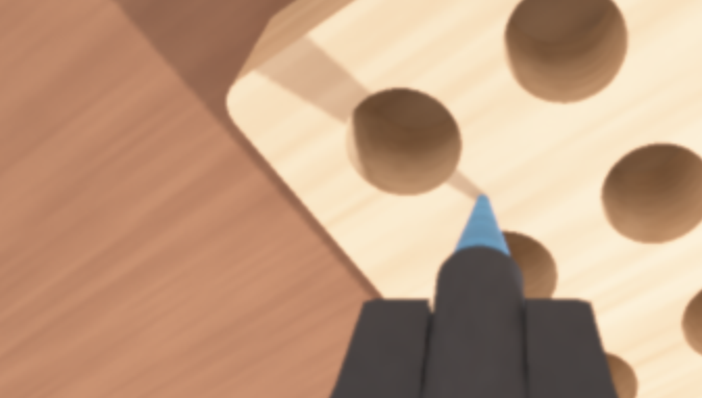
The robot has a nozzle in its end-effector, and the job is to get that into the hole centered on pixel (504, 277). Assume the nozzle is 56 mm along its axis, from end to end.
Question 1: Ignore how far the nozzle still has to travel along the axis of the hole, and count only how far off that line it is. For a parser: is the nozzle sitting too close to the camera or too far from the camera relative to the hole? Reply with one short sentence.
It is too close to the camera.
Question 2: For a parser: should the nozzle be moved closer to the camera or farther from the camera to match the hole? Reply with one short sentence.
It should be moved farther from the camera.
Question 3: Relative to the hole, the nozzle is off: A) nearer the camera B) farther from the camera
A
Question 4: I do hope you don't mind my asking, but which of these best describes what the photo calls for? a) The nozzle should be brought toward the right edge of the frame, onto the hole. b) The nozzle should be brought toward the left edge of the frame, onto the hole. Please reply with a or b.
a
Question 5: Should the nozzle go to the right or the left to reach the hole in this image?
The right
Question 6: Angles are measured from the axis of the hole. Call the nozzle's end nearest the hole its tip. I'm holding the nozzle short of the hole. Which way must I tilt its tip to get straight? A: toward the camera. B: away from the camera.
A
